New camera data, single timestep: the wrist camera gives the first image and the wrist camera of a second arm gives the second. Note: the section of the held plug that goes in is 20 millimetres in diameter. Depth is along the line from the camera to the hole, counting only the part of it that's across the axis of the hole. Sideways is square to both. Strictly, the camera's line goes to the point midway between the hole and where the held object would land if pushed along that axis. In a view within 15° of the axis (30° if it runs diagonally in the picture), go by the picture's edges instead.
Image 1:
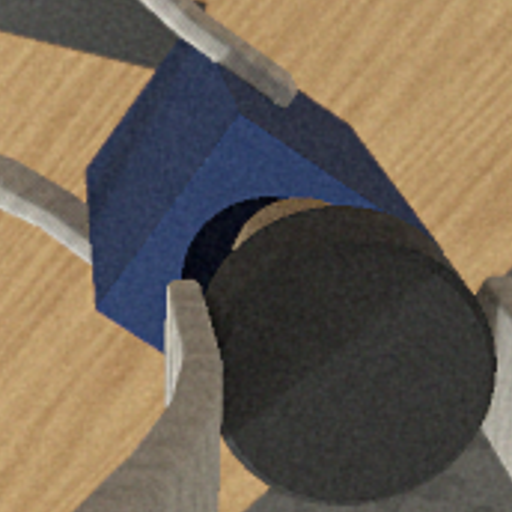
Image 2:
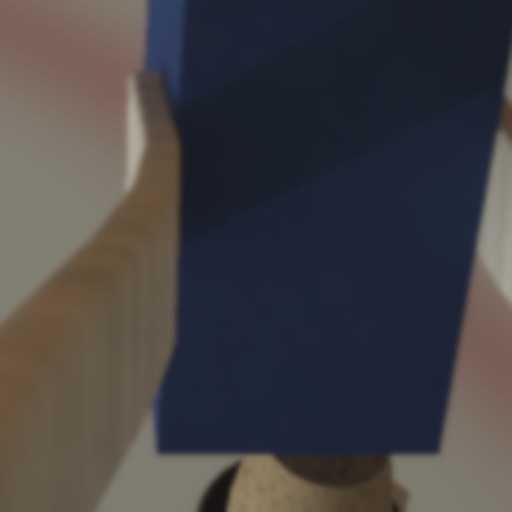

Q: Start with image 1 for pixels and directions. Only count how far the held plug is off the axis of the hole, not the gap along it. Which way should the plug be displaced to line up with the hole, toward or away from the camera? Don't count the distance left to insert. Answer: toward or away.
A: away

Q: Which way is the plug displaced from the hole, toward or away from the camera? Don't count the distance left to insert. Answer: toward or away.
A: toward

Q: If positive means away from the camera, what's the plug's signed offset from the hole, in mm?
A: -5.0 mm

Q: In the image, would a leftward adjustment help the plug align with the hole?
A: Yes

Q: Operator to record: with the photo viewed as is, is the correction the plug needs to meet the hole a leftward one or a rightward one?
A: Leftward

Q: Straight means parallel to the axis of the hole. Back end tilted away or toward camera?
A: away

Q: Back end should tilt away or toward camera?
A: toward

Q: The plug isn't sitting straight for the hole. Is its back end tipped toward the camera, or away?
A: Away
